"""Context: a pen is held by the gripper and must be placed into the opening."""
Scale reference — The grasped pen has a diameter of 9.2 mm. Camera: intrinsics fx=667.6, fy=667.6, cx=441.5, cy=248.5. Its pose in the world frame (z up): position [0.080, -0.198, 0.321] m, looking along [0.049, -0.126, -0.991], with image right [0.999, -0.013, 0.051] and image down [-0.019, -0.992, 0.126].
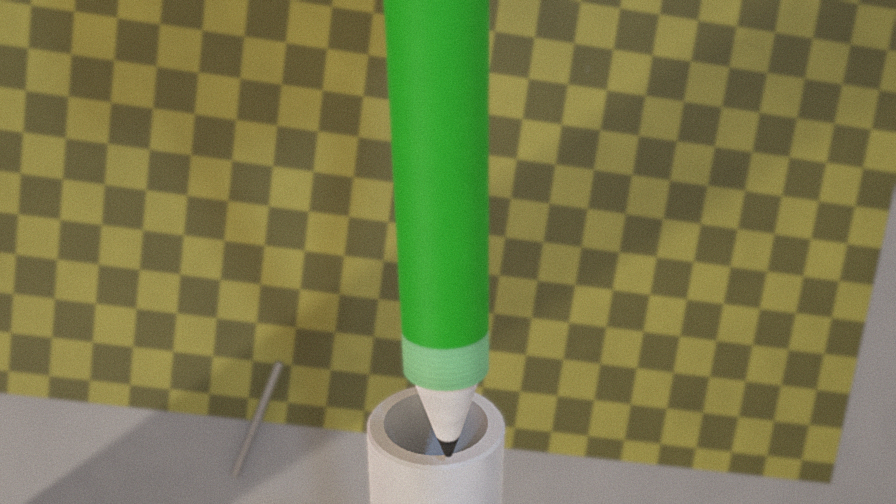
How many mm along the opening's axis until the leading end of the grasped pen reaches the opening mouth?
2.6 mm
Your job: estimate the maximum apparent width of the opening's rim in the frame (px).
104 px
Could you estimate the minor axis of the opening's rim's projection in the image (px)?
63 px
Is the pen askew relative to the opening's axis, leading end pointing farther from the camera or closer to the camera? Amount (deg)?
0°
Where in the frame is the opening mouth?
(435, 421)
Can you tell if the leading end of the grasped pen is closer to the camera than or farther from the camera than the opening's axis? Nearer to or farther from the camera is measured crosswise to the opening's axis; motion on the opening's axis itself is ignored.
closer
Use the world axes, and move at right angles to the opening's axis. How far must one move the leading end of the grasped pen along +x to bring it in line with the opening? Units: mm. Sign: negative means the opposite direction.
-1.0
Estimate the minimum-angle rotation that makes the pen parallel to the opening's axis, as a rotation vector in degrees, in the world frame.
[0, 0, -1]
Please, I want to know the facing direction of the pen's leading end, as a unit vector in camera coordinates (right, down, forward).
[0.03, 0.93, 0.37]
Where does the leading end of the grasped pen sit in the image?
(448, 454)
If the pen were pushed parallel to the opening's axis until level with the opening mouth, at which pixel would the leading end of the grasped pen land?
(448, 472)
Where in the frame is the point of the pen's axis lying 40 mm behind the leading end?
(438, 98)
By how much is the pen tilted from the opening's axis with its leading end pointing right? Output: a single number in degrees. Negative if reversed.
1
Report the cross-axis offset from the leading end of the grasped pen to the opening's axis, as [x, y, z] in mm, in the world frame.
[-1.0, 2.4, -9.5]
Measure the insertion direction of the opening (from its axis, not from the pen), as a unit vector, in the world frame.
[0.00, -0.97, -0.25]
